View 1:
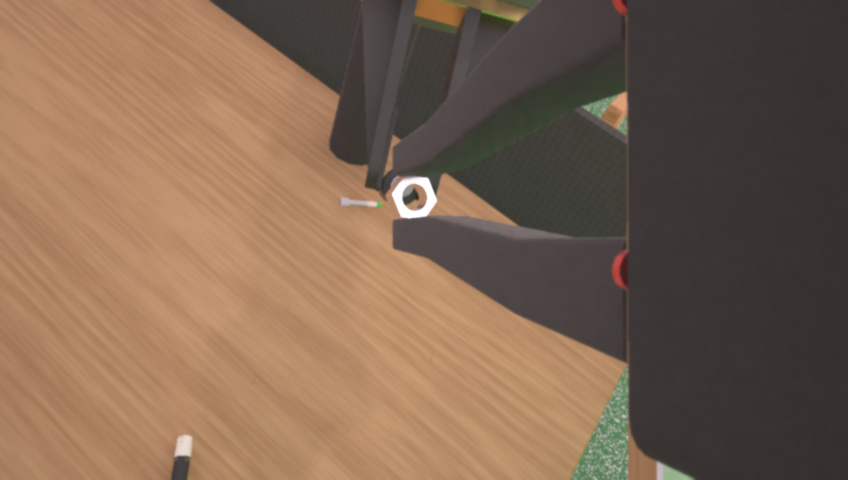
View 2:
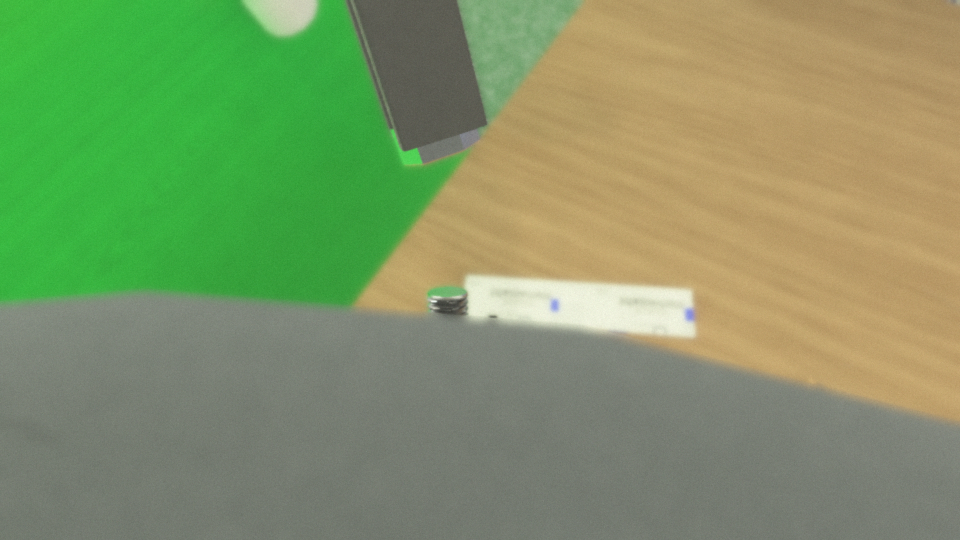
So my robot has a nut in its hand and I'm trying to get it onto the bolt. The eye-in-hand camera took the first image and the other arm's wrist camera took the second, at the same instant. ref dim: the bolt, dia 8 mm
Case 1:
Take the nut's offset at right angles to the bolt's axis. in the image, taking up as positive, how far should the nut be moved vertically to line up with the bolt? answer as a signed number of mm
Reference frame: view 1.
+4.5 mm
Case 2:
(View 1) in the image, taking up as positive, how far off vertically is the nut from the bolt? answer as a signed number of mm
-4.5 mm
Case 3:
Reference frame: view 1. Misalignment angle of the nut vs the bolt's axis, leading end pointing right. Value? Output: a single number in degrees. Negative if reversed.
-19
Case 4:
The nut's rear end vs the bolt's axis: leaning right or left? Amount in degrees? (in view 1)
19° right
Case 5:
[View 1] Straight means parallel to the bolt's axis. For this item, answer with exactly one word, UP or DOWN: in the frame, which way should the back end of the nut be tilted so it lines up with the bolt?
DOWN
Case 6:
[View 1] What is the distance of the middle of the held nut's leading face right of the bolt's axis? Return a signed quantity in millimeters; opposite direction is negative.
-0.2
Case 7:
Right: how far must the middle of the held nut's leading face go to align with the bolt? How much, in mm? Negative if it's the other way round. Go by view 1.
0.2
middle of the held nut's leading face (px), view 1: [406, 198]
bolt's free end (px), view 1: [402, 186]
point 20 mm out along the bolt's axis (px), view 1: [406, 185]
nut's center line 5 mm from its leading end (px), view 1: [412, 197]
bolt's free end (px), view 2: [447, 291]
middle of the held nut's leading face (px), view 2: [442, 153]
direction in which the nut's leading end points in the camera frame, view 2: [0.30, 0.88, 0.37]
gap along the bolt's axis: 24.5 mm
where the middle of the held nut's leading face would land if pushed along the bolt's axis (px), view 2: [444, 285]
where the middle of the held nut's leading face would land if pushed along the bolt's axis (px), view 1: [402, 198]
